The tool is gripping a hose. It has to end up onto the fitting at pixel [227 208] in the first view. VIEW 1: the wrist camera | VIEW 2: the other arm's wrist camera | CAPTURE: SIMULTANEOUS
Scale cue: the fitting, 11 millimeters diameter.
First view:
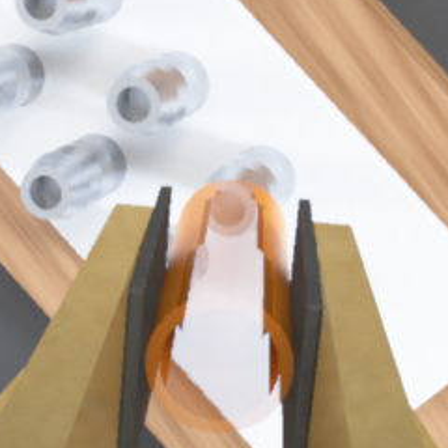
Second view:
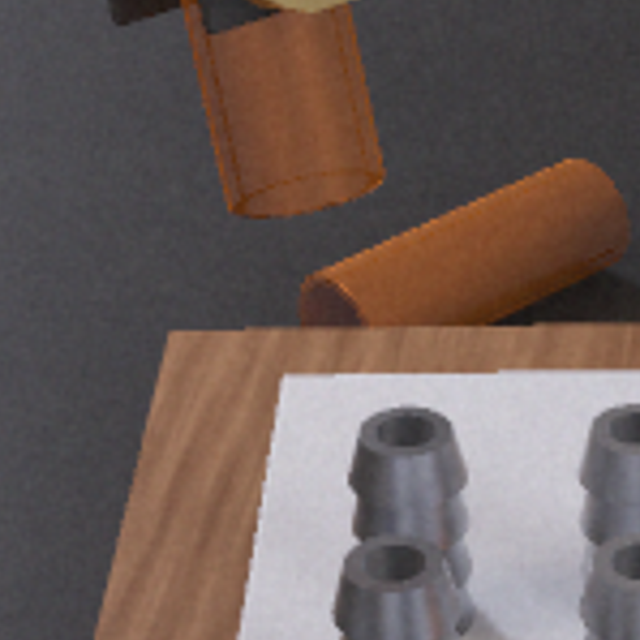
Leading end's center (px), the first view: (231, 231)
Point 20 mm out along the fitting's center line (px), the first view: (183, 246)
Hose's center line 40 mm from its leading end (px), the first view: (219, 360)
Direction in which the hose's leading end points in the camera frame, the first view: [0.04, -0.24, 0.97]
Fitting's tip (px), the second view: (406, 431)
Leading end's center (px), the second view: (306, 193)
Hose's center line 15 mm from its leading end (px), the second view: (271, 28)
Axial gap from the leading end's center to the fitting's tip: 23 mm
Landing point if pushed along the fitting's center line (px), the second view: (322, 415)
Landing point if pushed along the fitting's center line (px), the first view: (277, 189)

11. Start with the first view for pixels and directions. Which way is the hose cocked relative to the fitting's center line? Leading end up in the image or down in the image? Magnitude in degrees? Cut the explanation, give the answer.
Up, 2°

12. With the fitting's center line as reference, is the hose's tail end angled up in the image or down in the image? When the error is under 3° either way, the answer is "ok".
ok

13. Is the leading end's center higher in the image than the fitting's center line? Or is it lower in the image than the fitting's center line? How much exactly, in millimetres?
Higher, 3 mm

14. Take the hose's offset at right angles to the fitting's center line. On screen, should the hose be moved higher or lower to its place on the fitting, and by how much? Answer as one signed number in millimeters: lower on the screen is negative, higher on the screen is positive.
-3 mm

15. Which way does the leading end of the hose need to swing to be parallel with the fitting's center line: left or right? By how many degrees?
Right, 15°

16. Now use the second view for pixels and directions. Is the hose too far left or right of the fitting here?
left

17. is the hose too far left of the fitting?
yes
